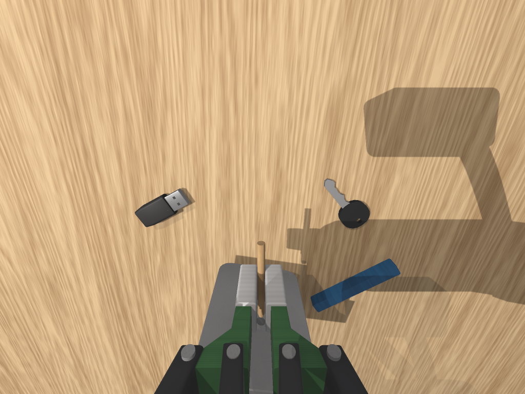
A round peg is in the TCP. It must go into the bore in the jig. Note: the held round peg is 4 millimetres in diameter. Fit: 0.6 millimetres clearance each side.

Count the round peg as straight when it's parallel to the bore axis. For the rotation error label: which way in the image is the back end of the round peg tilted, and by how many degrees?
Left, 10°
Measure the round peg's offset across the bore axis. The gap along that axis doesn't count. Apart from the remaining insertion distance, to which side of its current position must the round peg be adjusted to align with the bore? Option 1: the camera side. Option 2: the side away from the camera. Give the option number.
1
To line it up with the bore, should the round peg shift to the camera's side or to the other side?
the camera's side
